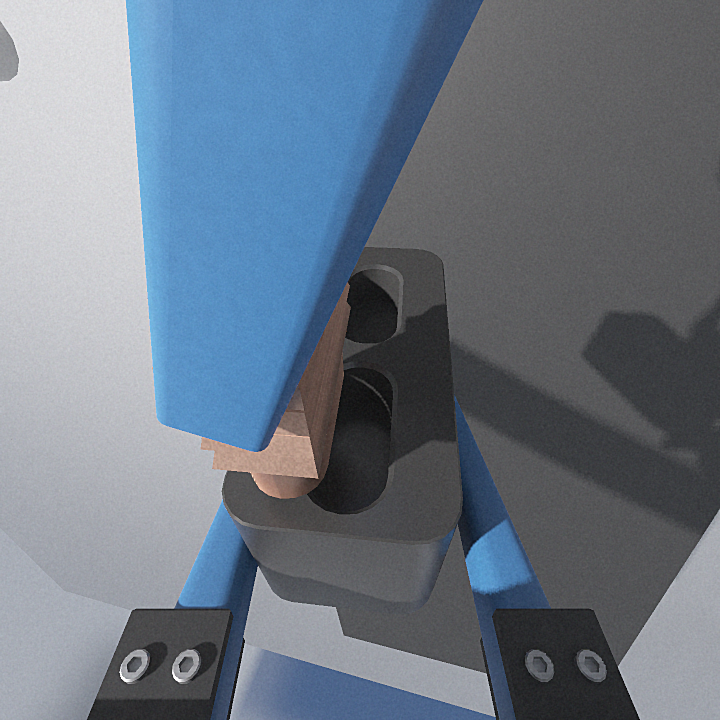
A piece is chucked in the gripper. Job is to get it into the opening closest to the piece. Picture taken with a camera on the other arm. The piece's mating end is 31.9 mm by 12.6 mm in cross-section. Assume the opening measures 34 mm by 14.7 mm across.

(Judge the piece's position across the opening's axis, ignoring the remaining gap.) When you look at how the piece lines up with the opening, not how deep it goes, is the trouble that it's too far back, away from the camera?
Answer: No
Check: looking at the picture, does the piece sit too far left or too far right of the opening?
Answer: Too far left
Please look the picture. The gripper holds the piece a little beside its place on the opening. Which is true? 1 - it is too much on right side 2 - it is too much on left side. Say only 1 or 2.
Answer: 2
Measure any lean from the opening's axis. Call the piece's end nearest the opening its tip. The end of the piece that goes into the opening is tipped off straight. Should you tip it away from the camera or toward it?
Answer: toward
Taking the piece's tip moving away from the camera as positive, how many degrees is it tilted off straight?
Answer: 2°
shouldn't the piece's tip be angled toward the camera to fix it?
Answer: yes
